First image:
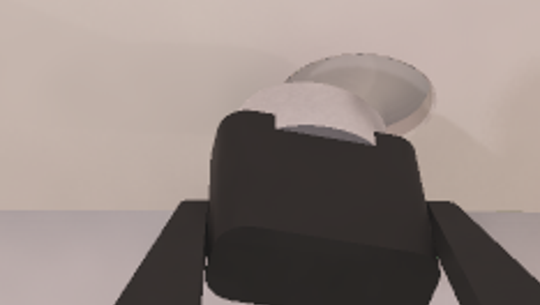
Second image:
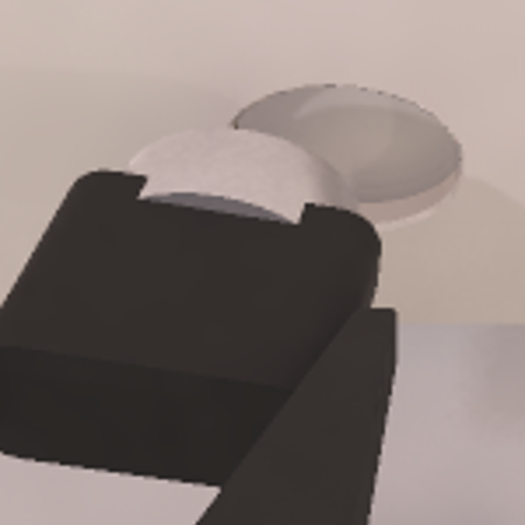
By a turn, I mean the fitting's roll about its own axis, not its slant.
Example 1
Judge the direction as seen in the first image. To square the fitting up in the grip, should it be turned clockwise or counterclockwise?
counterclockwise

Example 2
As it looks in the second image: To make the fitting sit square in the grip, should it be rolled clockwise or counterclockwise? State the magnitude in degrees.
counterclockwise, 12°

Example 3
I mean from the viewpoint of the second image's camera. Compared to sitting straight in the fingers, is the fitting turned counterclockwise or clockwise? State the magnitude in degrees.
clockwise, 12°

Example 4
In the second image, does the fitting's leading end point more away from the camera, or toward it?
away

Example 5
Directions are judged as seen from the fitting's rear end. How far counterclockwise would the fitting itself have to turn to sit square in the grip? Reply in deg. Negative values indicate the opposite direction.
12
